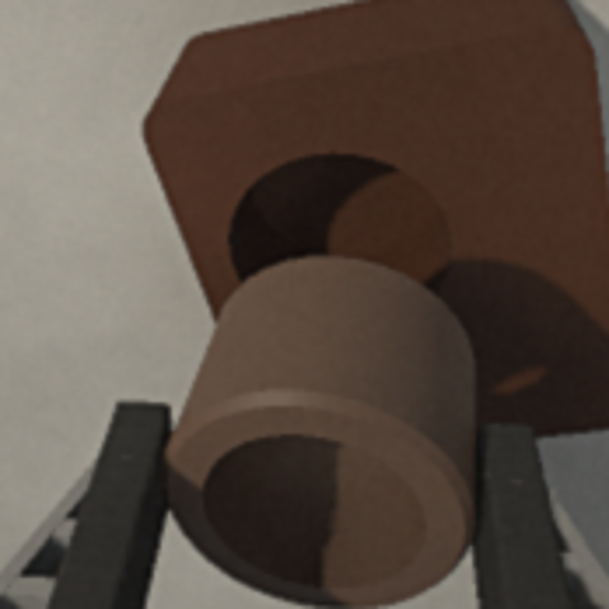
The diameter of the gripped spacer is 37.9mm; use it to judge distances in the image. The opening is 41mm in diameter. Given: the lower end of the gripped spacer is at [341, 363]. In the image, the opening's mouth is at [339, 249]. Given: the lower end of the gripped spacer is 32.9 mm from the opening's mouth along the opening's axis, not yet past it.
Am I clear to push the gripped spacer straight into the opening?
No. Tilt the gripped spacer's back end 5 degrees right, pivoting on its leading end. Move the gripped spacer 0.18 cm left and 0.48 cm away from the camera. Then push it straight in.

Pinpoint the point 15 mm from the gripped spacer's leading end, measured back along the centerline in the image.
[325, 446]

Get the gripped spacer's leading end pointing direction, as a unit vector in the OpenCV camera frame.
[0.16, -0.46, 0.88]

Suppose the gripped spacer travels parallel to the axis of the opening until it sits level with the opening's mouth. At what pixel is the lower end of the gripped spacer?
[350, 229]

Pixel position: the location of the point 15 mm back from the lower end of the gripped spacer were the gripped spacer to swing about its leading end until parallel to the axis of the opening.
[335, 448]
